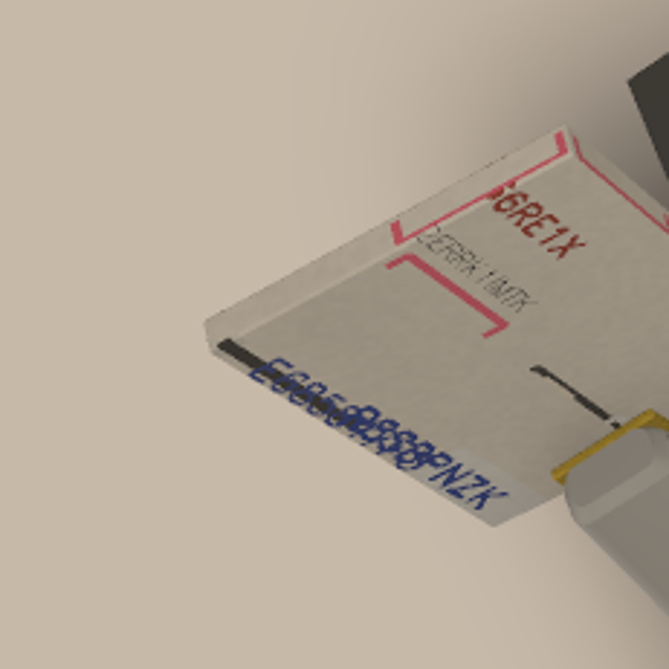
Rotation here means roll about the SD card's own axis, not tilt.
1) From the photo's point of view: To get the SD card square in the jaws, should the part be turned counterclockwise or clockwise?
Counterclockwise

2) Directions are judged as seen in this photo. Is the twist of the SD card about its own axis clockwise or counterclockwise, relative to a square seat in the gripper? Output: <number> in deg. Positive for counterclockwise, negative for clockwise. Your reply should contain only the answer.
-5

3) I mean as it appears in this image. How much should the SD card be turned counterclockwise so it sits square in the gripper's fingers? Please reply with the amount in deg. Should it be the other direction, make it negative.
5

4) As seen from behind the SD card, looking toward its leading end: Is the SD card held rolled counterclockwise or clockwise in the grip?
Counterclockwise
